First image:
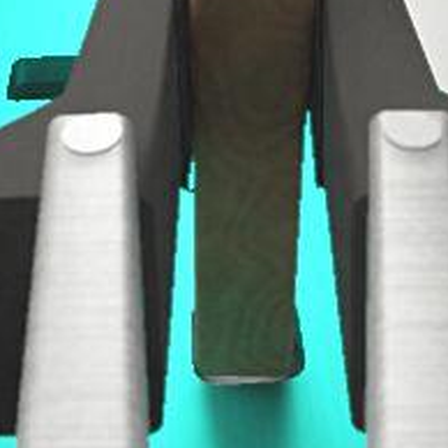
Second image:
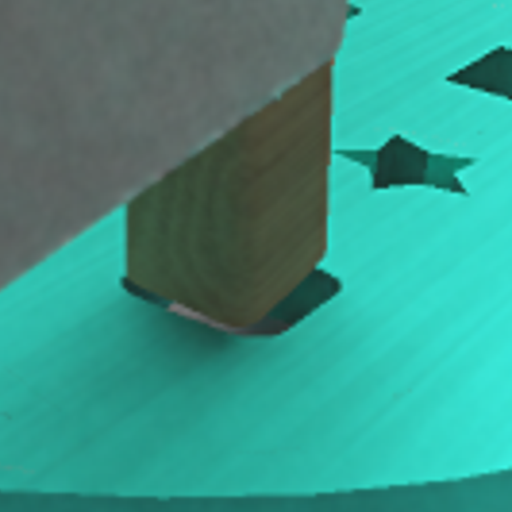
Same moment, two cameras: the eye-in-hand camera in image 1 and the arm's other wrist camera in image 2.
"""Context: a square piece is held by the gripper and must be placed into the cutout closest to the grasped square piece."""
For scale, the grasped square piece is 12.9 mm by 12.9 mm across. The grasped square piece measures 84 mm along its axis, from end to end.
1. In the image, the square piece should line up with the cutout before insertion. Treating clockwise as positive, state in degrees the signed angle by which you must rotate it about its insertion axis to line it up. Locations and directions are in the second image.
-4°
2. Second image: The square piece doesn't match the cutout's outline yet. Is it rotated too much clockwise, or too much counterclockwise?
It's rotated too much clockwise.
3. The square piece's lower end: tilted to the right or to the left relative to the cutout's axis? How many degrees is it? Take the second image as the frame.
6 degrees right
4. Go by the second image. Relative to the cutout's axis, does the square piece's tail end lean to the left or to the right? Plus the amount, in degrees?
6 degrees left
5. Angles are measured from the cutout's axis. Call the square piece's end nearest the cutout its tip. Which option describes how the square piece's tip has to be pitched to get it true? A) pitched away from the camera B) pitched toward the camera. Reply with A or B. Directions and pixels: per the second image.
B
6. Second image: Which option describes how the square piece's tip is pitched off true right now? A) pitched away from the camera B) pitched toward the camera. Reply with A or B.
A
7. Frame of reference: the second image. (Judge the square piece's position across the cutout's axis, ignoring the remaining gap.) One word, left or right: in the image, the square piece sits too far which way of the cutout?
left
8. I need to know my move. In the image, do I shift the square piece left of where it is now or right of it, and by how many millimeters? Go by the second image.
Right of it, 0.7 mm
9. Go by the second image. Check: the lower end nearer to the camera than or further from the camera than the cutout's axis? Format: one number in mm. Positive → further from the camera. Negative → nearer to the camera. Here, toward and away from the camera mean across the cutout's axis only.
-0.2
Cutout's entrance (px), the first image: (246, 337)
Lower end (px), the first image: (242, 329)
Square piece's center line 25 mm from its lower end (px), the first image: (246, 207)
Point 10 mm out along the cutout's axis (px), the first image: (245, 275)
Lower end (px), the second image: (227, 259)
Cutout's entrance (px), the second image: (233, 281)
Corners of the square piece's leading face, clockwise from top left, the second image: (113, 274), (211, 191), (337, 245), (245, 334)
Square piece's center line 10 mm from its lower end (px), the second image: (229, 152)
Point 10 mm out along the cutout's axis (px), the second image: (250, 162)
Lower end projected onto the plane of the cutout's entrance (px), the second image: (224, 281)
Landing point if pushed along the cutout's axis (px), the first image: (243, 340)
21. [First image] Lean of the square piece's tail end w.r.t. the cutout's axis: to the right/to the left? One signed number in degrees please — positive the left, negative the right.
-2
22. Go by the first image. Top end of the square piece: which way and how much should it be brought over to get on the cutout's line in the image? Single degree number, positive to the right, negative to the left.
-2°
